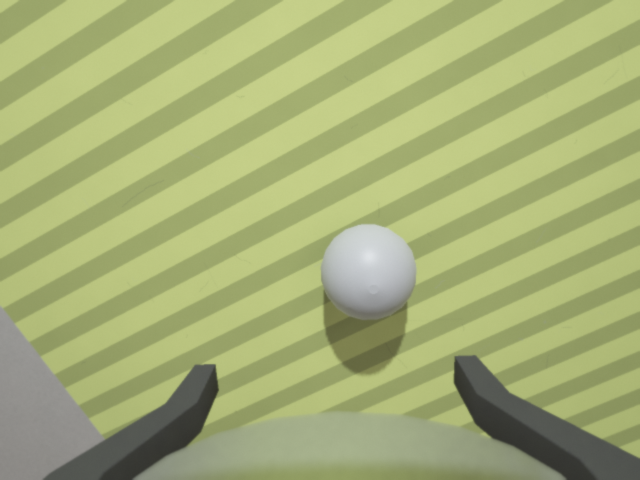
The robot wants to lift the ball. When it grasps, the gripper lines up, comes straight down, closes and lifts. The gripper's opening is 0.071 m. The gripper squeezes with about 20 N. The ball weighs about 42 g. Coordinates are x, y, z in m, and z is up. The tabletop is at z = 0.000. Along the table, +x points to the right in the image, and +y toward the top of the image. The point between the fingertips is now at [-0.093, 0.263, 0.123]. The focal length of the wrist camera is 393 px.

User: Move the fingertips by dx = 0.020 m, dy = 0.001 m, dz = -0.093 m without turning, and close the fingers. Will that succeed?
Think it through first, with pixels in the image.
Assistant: Open fingertips: [301, 273] and [436, 268]
Their height above the table: 0.030 m
Way in: clear.
The fingers overlap it by 0.021 m from their tips.
Width at the pads: 0.049 m
Once gripped, the pads press on it about 10° from head-on.
Weight: about 42 g
Center of mass: [367, 271], 0.002 m horizontally from the middle of where it's gripped
The pads can hold that.
Answer: Yes.
